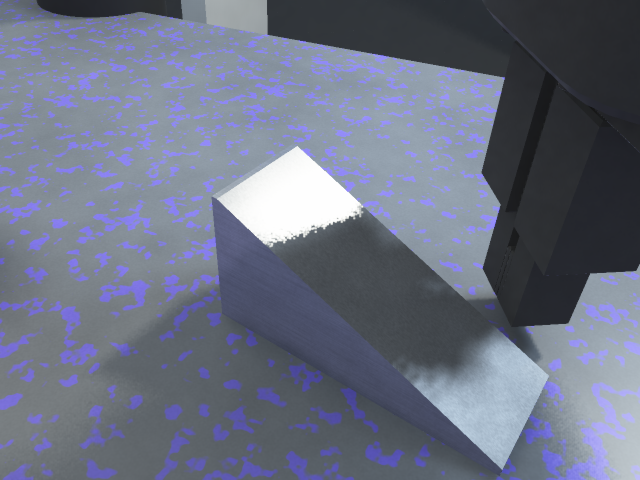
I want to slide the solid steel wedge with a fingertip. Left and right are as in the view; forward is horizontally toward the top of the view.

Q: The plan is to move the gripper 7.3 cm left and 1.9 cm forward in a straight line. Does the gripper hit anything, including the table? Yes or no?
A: Yes
